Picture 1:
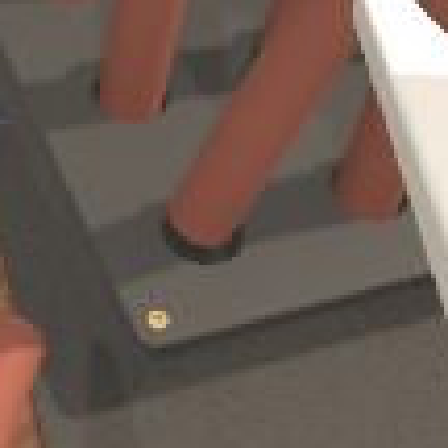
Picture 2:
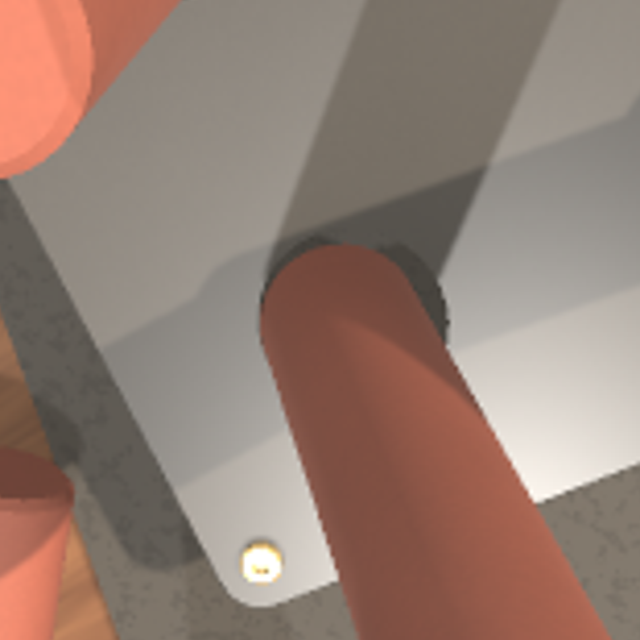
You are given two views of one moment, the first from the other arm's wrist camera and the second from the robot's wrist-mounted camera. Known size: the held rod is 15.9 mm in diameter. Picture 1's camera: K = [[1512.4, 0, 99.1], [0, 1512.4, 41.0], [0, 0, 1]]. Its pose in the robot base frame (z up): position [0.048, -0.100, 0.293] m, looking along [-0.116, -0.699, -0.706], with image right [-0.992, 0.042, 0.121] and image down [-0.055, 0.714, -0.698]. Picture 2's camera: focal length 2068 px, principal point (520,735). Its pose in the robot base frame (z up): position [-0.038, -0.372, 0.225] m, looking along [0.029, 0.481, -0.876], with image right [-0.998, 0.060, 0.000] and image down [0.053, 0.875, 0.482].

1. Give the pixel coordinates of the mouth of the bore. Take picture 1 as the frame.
(202,230)

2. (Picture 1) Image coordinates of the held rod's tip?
(199,219)

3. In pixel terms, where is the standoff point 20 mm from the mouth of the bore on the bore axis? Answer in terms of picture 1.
(218,175)

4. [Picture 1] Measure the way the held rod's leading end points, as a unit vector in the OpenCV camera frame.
[-0.33, 0.66, 0.68]

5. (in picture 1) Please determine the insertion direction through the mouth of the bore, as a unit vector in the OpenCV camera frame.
[-0.12, 0.70, 0.71]

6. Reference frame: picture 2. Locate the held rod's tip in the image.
(339,321)

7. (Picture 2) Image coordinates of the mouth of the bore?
(353,324)

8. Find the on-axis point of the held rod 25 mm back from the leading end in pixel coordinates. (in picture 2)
(377,406)

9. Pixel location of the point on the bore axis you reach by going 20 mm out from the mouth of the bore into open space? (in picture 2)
(338,392)

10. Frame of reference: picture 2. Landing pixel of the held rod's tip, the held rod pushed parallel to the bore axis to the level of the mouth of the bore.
(341,313)

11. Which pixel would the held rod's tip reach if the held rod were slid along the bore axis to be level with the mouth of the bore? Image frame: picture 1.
(197,226)

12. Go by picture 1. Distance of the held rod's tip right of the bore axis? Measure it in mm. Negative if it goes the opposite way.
-1

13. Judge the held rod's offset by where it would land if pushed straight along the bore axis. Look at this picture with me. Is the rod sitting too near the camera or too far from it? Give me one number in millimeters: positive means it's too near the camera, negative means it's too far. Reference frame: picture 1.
-1 mm

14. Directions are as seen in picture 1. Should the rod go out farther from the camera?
No

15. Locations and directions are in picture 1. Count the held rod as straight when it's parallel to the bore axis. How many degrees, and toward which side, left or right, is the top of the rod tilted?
12 degrees, right

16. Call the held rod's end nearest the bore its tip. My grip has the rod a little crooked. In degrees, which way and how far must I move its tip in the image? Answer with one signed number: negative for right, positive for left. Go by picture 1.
-12°
